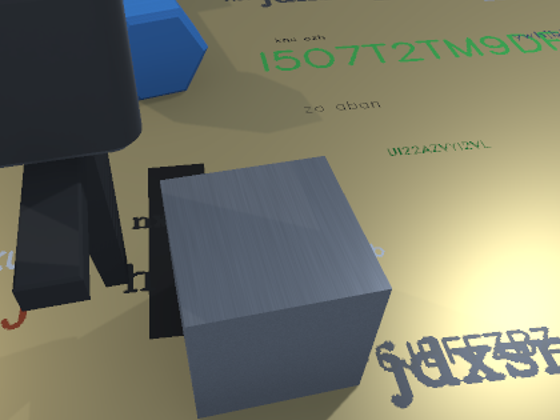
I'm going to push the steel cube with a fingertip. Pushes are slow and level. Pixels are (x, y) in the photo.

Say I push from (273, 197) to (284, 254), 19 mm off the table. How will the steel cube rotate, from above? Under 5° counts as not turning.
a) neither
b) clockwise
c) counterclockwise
b
